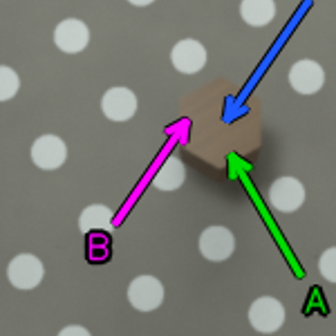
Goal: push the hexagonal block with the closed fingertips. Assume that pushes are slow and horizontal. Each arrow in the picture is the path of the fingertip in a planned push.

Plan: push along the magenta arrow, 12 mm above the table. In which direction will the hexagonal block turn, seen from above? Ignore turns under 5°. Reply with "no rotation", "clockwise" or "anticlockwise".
clockwise
